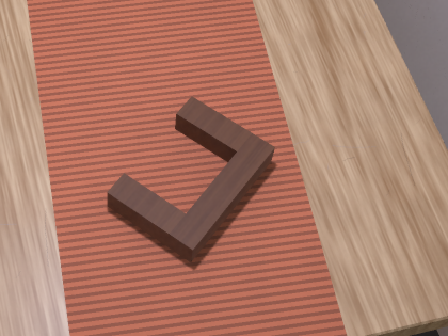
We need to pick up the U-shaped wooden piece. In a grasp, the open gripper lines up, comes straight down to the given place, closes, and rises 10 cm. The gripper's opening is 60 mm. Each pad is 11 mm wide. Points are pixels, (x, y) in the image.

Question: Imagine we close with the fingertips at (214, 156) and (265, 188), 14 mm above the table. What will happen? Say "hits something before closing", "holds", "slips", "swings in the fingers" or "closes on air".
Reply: holds
